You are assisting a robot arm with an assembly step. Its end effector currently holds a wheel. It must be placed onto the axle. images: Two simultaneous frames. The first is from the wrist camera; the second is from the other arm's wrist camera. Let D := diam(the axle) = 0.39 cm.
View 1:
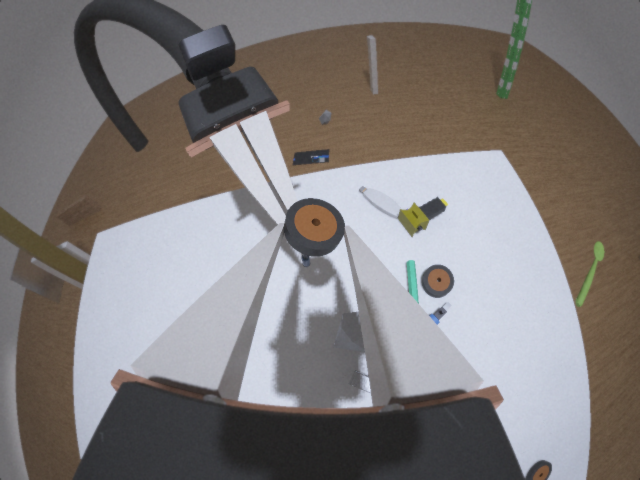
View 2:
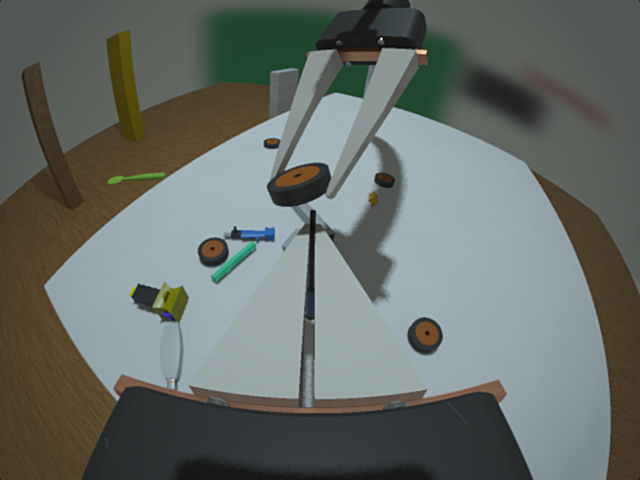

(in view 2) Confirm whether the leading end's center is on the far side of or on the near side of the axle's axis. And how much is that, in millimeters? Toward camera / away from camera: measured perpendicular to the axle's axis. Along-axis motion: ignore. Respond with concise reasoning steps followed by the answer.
View 2: leading end at (302, 190), axle at (313, 210)
View 1: leading end at (312, 230), axle at (302, 237)
Let g be the gap along the axis, d the offset away from view 2's camera, and s the offset to the right in view 2
s ≈ -6.5 mm
In view 2 it looks 11.5 mm out along the axis: 0.91 g + 0.4 d + 0.01 s = 11.5
In view 1 it looks 3.6 mm out along the axis: 0.29 g - 0.88 d - 0.37 s = 3.6
Solving: g = 11.6 mm, d = 2.5 mm
So: 2.5 mm to the far side
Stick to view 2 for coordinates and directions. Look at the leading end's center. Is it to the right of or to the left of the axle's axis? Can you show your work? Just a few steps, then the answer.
Leading end at (302, 190), axle at (313, 210)
Gap along the axis ≈ 11.5 mm
Pushed straight on, it lands at (302, 209)
Its miss has a component of 10.8 px left
Scale that way ≈ 1.68 px/mm
Offset = 10.8 / 1.68 = 6.4 mm
So: left
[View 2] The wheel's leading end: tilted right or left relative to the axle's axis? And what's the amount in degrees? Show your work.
Leading end at (302, 190)
10 mm back along its center line: (297, 175)
If it were straight, that would be at (302, 174)
The difference has a component of 5.4 px left
At about 1.76 px/mm, that's 5.4 / 1.76 = 3.1 mm
Its rear end leans asin(3.1 / 10) = 18° that way, so its leading end points right
So: 18° right
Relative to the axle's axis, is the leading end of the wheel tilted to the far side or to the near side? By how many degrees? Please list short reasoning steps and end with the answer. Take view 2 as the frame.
Leading end at (302, 190)
10 mm back along its center line: (297, 175)
If it were straight, that would be at (302, 174)
The difference has a component of 0.4 px to the near side
At about 0.47 px/mm, that's 0.4 / 0.47 = 0.9 mm
Its rear end leans asin(0.9 / 10) = 5° that way, so its leading end points to the far side
So: 5° to the far side
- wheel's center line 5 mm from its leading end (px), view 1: (314, 226)
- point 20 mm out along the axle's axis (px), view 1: (301, 228)
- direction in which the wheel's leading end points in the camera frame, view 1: [-0.24, 0.49, 0.84]
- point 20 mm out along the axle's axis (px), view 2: (313, 178)
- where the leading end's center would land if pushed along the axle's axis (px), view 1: (312, 236)
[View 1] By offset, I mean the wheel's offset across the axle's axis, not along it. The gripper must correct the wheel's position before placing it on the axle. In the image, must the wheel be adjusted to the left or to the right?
To the left
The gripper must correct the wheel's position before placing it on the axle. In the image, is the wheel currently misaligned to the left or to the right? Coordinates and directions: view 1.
To the right
